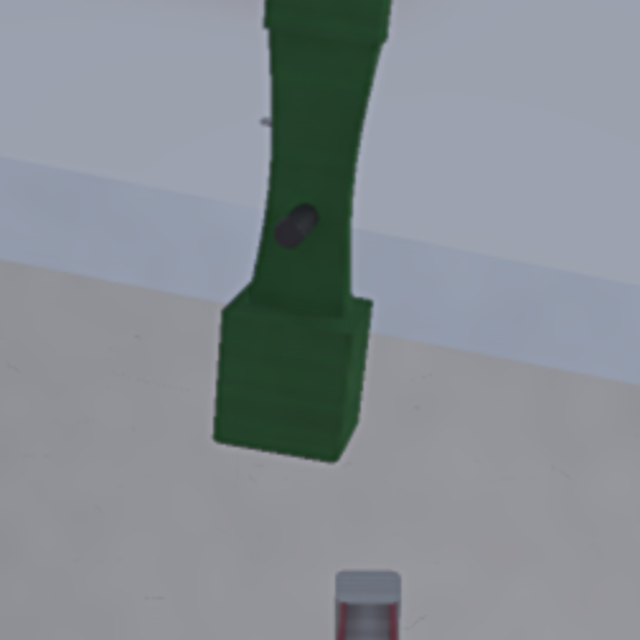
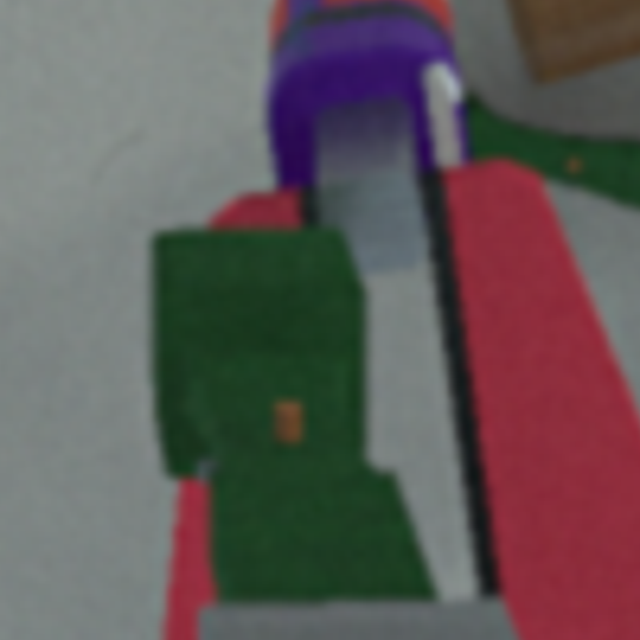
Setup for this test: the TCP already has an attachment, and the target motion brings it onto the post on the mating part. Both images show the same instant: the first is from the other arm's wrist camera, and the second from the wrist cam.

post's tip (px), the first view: (368, 586)
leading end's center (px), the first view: (287, 432)
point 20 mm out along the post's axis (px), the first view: (370, 413)
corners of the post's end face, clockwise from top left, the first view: (336, 569), (400, 570), (401, 603), (334, 602)
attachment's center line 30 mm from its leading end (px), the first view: (317, 126)
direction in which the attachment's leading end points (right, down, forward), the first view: [-0.13, 0.88, 0.46]
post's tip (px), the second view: (372, 225)
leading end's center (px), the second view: (248, 321)
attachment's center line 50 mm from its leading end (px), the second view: (323, 596)
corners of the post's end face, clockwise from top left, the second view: (314, 183), (415, 170), (429, 266), (329, 279)
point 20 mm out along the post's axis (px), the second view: (376, 321)
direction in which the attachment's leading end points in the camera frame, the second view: [-0.17, -0.38, 0.91]
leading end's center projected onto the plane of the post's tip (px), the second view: (253, 236)
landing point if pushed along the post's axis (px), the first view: (290, 583)
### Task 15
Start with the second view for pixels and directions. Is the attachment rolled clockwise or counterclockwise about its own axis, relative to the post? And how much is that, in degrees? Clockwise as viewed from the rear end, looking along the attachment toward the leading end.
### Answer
clockwise, 9°
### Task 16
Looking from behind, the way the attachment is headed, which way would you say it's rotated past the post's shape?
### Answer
Clockwise.
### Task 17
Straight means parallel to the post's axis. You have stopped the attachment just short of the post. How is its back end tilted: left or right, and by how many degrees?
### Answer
Right, 6°
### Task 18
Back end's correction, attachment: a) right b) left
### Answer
b
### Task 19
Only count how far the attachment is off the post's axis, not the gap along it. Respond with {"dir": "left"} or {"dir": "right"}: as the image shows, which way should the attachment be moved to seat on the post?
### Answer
{"dir": "right"}
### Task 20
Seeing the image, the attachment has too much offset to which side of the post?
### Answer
The left
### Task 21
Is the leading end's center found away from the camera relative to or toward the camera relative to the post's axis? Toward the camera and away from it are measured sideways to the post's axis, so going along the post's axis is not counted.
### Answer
away
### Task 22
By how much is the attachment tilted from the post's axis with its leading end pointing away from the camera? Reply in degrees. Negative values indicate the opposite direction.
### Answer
3
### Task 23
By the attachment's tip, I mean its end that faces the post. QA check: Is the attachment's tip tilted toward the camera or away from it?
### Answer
The tip is tilted 3° away from the camera.
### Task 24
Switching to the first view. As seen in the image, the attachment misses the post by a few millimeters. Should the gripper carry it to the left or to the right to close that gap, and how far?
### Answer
To the right, 8.4 mm
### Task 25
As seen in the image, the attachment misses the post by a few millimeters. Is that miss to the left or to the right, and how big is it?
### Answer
To the left, 8.4 mm
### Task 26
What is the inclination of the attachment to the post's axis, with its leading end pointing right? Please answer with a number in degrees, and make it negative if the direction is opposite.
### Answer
-6
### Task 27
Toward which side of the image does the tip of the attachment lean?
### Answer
Left
